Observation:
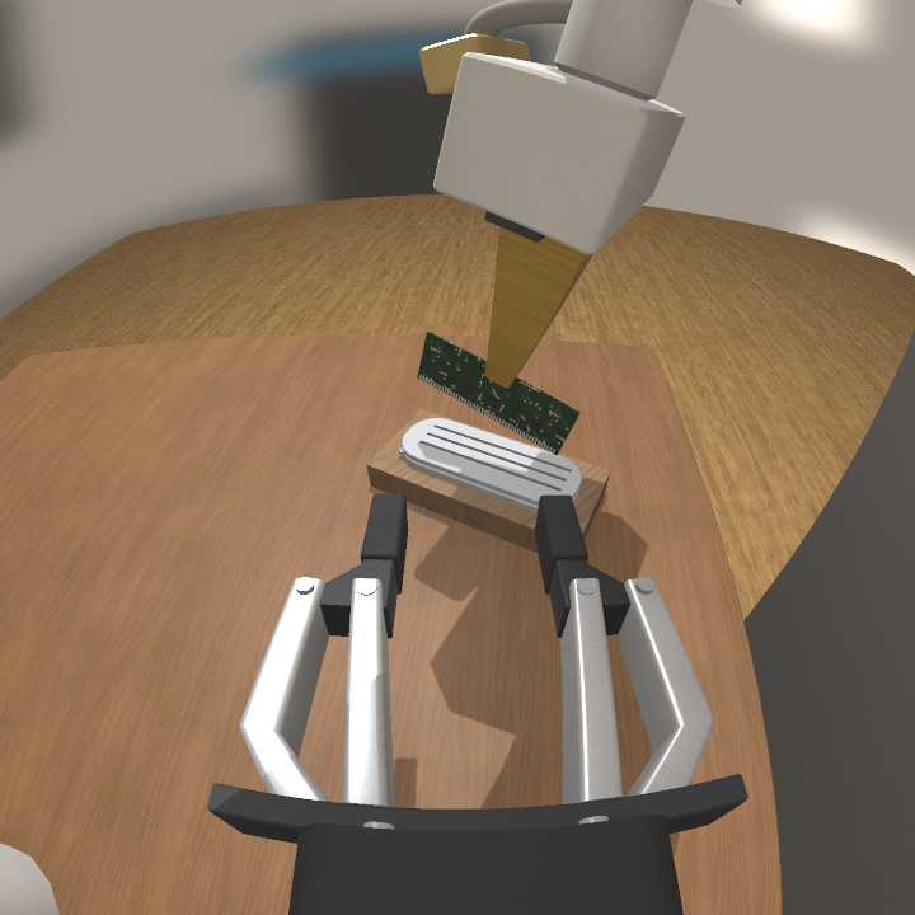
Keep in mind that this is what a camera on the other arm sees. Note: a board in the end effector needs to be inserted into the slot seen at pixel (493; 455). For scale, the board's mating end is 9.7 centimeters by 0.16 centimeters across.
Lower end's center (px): (485,414)
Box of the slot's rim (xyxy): [428, 433, 564, 480]
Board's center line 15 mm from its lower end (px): (492,396)
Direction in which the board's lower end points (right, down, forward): [-0.21, 0.63, 0.75]
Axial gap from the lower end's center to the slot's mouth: 29.8 mm
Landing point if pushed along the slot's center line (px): (485,452)

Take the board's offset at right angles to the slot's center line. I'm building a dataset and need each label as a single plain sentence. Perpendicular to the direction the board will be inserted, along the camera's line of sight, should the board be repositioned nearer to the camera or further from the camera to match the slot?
It should be repositioned nearer to the camera.

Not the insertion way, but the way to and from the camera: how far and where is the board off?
2.8 mm too far from the camera

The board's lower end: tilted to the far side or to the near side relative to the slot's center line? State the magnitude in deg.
7° to the far side

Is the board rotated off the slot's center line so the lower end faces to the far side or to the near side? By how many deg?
7° to the far side

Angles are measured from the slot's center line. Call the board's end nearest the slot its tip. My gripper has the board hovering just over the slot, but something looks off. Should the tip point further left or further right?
Further right.

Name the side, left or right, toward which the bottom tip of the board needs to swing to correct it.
right
